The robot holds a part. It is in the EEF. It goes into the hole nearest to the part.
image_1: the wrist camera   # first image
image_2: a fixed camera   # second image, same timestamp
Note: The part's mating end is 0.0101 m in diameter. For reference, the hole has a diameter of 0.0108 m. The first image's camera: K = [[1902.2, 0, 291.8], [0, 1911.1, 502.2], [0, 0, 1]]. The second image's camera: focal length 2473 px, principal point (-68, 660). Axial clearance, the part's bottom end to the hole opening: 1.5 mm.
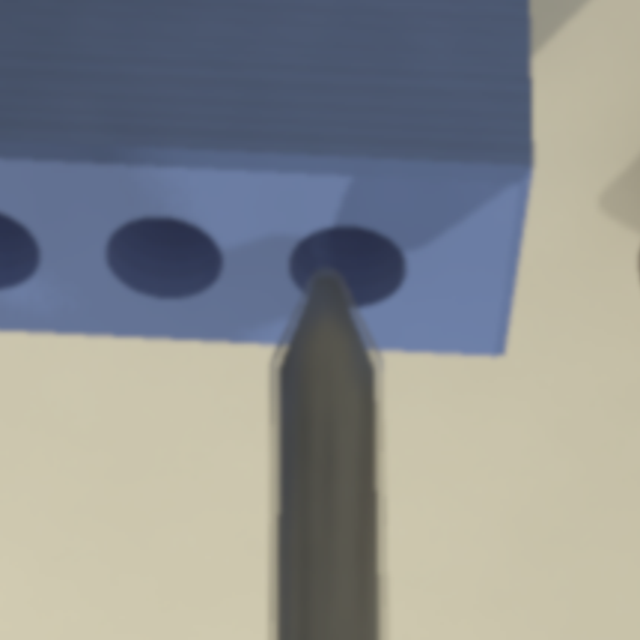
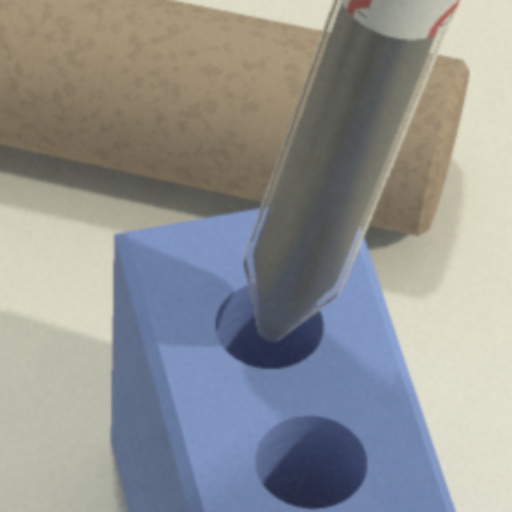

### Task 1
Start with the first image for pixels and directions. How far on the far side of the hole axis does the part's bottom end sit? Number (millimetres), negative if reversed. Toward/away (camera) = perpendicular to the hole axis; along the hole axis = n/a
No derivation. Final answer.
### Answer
-0.4
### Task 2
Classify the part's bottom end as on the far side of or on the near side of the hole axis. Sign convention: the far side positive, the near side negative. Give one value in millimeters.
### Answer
-0.4
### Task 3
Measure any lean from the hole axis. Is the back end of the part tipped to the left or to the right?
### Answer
right
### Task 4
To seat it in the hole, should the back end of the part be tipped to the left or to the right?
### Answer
left
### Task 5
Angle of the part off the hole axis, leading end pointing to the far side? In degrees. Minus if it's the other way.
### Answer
-12
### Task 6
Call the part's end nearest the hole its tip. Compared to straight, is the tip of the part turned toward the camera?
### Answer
Yes
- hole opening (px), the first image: (347, 268)
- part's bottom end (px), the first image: (326, 275)
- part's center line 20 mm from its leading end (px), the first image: (327, 476)
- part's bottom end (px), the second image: (270, 332)
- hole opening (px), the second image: (269, 325)
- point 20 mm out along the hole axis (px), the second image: (283, 195)
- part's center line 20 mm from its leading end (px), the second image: (324, 187)
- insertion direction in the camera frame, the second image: [0.05, 0.49, 0.87]
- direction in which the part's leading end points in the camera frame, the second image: [-0.14, 0.56, 0.82]
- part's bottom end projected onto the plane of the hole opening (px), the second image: (269, 340)
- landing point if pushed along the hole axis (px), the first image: (327, 263)
